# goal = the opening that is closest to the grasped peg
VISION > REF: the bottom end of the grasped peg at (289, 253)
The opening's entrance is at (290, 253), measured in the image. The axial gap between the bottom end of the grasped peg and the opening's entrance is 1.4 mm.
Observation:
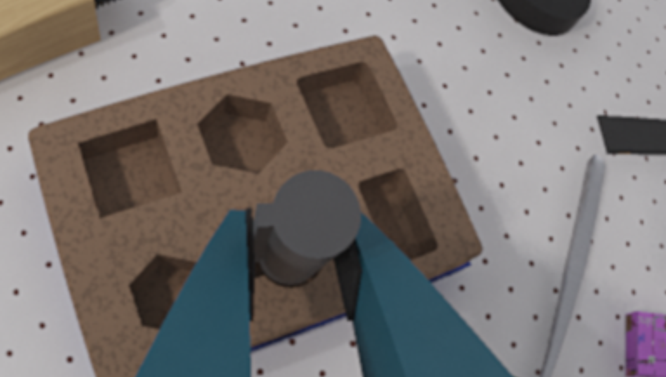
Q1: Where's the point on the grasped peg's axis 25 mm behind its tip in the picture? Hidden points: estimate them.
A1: (298, 240)
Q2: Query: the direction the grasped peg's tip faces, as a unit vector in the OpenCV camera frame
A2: [-0.03, 0.20, 0.98]
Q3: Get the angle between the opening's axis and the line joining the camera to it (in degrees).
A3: 18
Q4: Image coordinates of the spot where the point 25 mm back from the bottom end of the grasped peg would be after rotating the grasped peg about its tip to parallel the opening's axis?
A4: (304, 230)
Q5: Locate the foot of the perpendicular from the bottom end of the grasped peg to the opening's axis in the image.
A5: (291, 252)
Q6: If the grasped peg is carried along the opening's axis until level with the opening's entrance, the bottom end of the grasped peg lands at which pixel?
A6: (288, 254)
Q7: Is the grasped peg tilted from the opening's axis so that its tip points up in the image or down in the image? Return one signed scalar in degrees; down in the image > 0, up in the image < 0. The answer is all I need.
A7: -7
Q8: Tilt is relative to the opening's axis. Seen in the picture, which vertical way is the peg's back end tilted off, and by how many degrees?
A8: Down, 7°
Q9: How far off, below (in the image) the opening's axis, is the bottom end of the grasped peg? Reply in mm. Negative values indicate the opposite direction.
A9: 0
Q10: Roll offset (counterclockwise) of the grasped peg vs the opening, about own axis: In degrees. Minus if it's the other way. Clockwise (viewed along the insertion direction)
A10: -18
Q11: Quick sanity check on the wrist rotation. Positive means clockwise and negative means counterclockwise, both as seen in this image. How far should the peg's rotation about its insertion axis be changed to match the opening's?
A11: -18°
